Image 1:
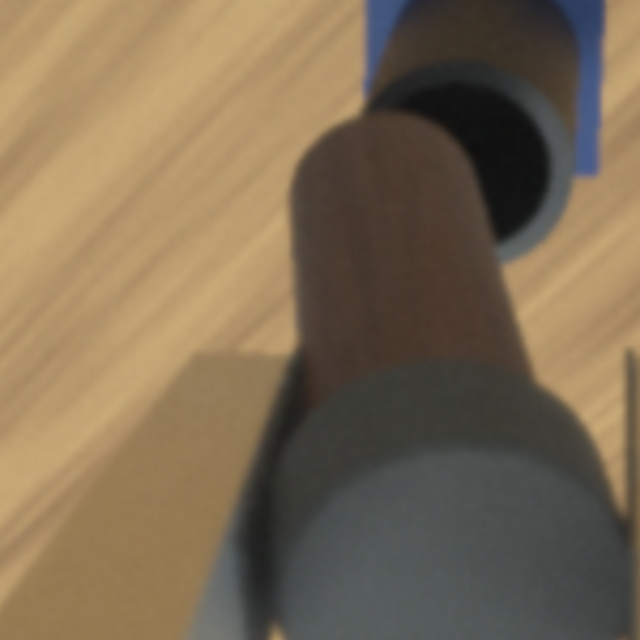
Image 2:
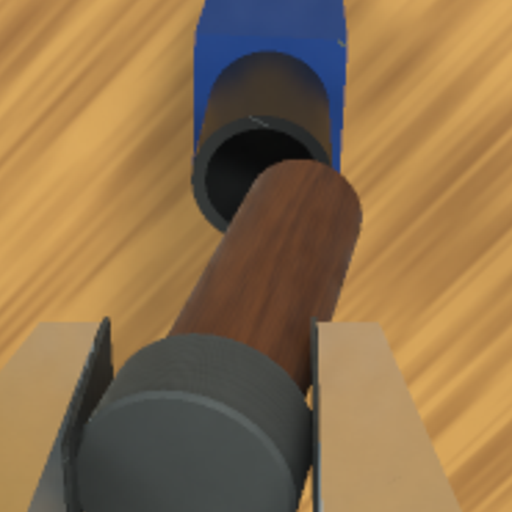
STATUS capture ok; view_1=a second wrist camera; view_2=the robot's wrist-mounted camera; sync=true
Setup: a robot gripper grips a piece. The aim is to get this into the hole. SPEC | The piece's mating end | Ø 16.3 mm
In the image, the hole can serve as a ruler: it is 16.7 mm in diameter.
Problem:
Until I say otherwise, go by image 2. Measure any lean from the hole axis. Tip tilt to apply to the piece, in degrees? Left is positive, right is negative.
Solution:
+10.5°
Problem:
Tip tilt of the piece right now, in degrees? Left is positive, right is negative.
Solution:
-10.5°
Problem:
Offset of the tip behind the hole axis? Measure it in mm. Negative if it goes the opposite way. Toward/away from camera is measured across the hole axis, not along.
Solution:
0.4
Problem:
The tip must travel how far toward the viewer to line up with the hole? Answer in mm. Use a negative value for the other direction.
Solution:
0.4
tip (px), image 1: (382, 200)
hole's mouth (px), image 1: (460, 168)
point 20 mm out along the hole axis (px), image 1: (441, 259)
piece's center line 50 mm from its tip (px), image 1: (439, 505)
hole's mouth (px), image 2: (262, 181)
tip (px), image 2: (303, 213)
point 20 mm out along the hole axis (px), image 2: (257, 243)
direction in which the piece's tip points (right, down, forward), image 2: [0.18, -0.35, 0.92]
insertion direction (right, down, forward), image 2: [0.00, -0.36, 0.93]
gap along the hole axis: 9.4 mm
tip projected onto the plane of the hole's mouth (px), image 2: (303, 186)
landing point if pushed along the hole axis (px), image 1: (394, 161)
